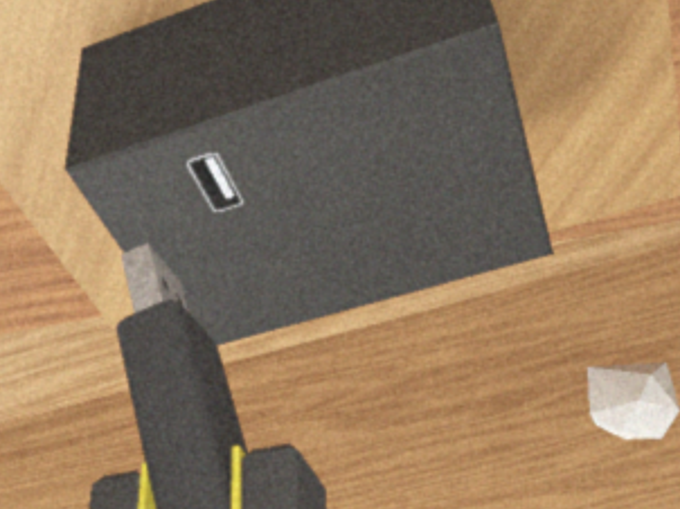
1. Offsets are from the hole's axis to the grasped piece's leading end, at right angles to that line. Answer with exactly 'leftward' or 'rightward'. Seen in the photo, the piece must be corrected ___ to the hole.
rightward

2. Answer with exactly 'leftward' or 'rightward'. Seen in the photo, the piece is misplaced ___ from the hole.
leftward

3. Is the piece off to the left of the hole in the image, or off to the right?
It's off to the left.

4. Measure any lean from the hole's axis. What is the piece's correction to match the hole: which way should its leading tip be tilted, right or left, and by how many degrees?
Right, 13 degrees

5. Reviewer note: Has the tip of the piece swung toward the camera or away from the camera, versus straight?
The tip has swung 7° toward the camera.

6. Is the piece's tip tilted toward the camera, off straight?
Yes.

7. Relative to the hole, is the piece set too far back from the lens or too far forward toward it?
Too far forward toward the lens, 12 mm.

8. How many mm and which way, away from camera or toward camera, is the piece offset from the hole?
12 mm toward the camera.

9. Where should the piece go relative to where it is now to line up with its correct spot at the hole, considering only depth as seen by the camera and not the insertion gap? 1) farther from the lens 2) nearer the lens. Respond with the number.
1
